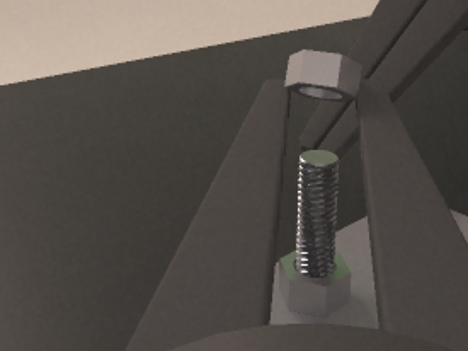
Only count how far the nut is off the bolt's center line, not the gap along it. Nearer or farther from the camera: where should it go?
nearer
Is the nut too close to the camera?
No.
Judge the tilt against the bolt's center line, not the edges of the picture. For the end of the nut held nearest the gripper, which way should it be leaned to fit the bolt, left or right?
left
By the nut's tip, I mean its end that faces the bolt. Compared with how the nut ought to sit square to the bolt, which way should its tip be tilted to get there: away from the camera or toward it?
Away from the camera
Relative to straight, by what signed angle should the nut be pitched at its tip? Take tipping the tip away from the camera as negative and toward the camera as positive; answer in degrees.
-29.7°
